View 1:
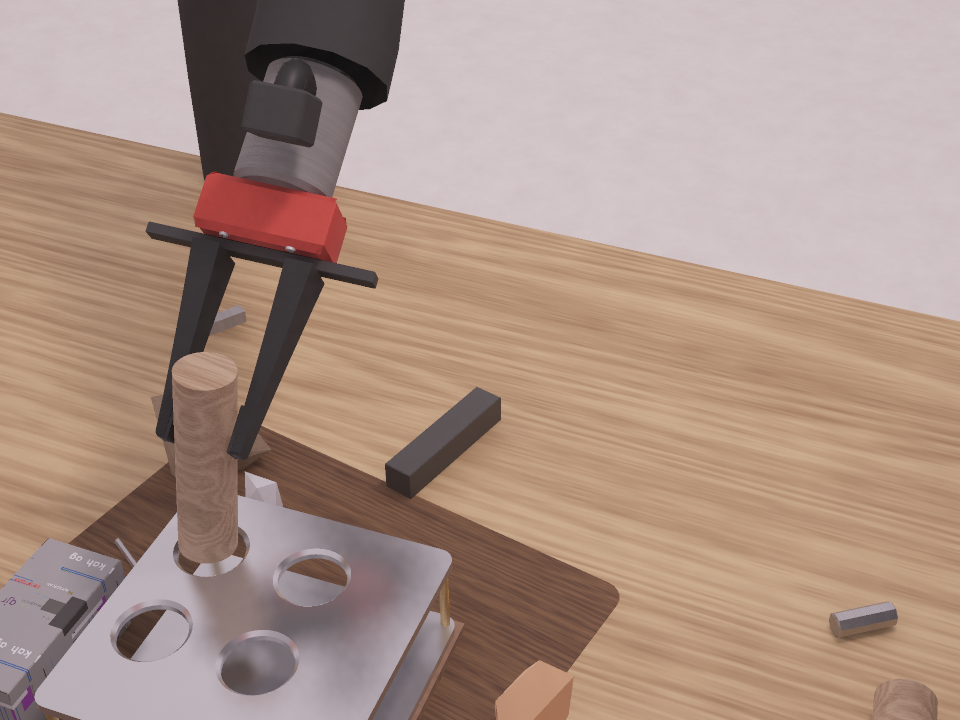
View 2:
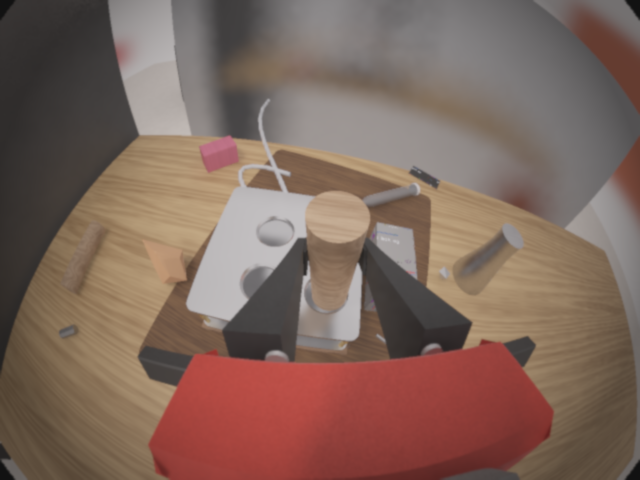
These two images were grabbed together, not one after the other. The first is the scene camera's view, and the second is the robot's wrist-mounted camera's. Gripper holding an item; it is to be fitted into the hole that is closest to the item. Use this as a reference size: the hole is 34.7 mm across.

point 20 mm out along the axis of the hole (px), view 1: (206, 520)
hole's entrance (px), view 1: (211, 548)
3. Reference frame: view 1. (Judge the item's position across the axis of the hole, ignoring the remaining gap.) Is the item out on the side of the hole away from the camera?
Yes
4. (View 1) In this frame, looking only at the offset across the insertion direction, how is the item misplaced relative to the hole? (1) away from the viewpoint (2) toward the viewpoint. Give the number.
1
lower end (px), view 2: (329, 294)
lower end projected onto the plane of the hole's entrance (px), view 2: (329, 294)
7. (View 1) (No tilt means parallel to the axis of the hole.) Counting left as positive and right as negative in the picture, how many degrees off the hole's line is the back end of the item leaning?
-7.1°
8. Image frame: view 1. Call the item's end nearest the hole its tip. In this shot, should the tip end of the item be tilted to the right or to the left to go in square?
It should be tilted to the right.
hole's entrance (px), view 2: (326, 292)
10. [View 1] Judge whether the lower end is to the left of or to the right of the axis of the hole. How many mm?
1.1 mm left
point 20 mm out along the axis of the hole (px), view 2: (329, 283)
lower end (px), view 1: (208, 542)
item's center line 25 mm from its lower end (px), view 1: (207, 506)
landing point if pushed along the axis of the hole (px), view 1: (208, 545)
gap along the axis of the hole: 2.0 mm
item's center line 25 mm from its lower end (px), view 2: (330, 283)
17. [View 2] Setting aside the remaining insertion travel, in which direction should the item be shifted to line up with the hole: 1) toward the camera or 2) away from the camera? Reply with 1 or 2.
2
